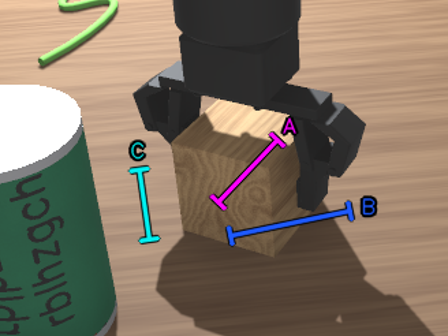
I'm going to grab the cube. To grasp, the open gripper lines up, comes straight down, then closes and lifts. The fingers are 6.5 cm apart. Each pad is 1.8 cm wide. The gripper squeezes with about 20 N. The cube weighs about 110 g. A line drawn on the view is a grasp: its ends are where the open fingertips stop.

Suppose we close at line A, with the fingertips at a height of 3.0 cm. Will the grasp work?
Yes
